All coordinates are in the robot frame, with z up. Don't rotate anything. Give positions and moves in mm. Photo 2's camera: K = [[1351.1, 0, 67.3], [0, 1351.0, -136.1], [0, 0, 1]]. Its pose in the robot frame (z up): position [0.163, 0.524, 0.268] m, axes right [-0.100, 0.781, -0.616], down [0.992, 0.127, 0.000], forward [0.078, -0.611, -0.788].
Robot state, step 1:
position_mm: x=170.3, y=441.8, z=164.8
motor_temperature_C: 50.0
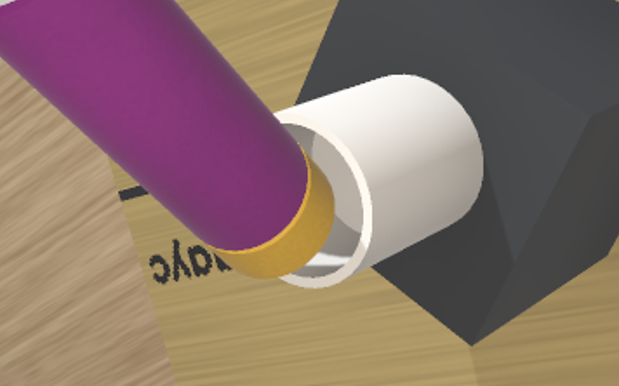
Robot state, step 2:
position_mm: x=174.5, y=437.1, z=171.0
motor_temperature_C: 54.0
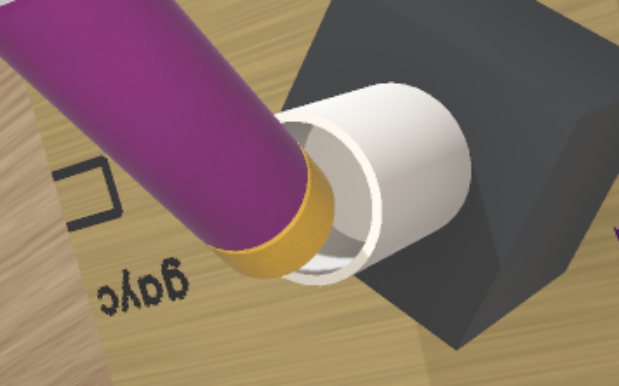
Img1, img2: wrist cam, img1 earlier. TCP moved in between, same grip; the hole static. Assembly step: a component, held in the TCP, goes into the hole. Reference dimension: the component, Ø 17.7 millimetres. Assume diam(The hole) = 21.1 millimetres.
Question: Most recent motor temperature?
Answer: 54.0 C

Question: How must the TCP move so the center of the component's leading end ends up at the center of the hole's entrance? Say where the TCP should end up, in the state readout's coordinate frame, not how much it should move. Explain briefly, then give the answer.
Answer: Now at x=174.5, y=437.1, z=171.0
Move by x=-0.6, y=-0.8, z=-9.0
x: 174.5 - 0.6 = 173.9
y: 437.1 - 0.8 = 436.3
z: 171.0 - 9.0 = 162.0
Answer: x=173.9, y=436.3, z=162.0

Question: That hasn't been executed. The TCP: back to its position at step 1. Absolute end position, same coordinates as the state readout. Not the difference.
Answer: x=170.3, y=441.8, z=164.8
